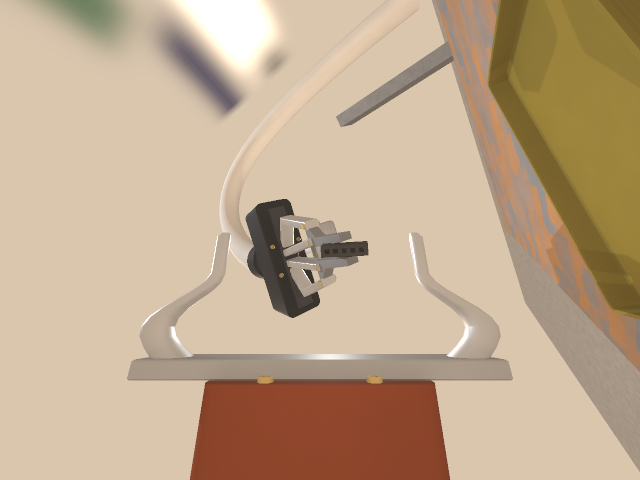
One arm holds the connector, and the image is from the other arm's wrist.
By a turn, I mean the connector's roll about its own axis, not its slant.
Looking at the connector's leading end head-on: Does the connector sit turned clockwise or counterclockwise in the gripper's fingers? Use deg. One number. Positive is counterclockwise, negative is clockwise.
-13

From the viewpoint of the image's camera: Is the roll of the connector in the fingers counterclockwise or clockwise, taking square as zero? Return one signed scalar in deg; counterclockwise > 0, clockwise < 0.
-13
